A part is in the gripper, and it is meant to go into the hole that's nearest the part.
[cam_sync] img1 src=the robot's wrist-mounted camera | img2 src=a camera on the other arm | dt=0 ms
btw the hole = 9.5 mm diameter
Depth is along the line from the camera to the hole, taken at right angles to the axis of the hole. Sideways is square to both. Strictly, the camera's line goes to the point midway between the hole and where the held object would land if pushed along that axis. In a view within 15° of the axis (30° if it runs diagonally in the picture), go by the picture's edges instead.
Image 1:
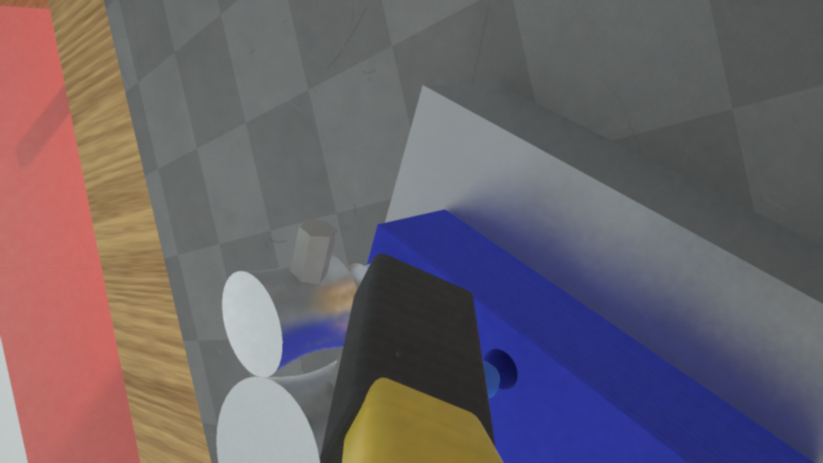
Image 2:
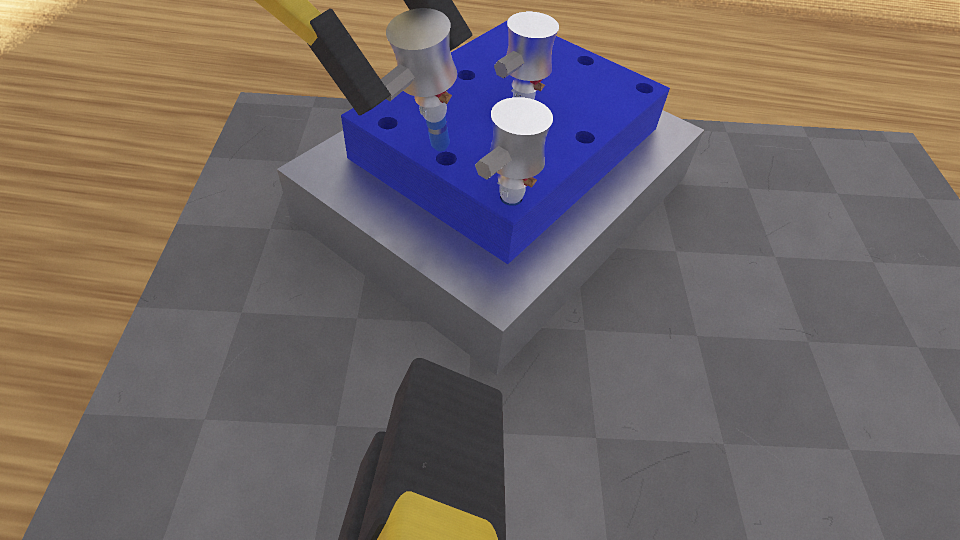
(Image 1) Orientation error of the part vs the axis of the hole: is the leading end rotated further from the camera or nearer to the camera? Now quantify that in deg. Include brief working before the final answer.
If it were straight, the part would be seen about 44° from end-on
It's seen about 34° from end-on
Its tail end leans 44 - 34 = 10° nearer to the camera, so its leading end points further from the camera
Answer: further, 10°

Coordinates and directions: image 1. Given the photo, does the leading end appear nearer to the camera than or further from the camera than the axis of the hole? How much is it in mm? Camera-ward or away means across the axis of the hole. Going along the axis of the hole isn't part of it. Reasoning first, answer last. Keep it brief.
Image 1: leading end at [488, 377], hole at [500, 369]
Image 2: leading end at [441, 146], hole at [446, 158]
Let g be the gap along the axis, d the offset away from image 1's camera, and s the offset downward in image 1
s ≈ 0.3 mm
In image 1 it looks 3.0 mm out along the axis: 0.68 g + 0.73 d = 3.0
In image 2 it looks -2.4 mm across the axis (right is positive): 0.94 d - 0.33 s = -2.4
Solving: g = 7.0 mm, d = -2.4 mm
Answer: nearer, 2.4 mm

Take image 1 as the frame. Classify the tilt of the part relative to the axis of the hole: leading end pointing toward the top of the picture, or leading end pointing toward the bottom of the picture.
down
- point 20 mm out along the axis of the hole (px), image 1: [441, 401]
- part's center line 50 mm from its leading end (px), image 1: [316, 440]
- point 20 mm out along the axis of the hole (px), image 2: [446, 121]
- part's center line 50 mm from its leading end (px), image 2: [422, 51]
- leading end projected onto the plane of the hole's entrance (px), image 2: [441, 159]
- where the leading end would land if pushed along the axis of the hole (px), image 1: [507, 366]
